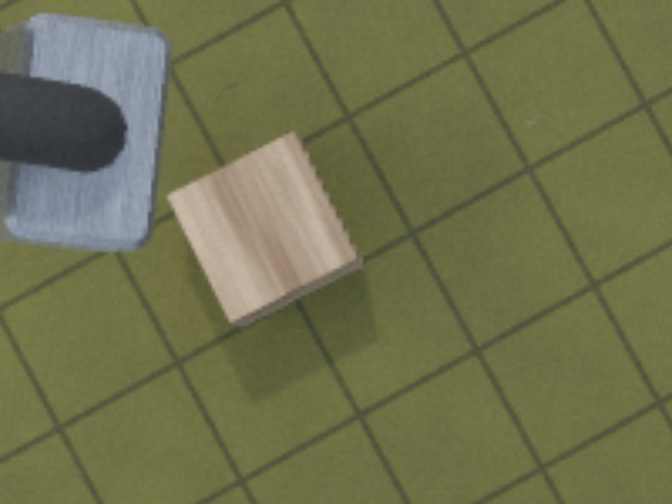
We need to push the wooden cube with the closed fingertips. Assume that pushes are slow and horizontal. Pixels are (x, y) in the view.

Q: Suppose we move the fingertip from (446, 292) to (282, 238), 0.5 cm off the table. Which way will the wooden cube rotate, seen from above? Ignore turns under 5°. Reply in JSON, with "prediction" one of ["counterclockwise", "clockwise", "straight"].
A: {"prediction": "straight"}
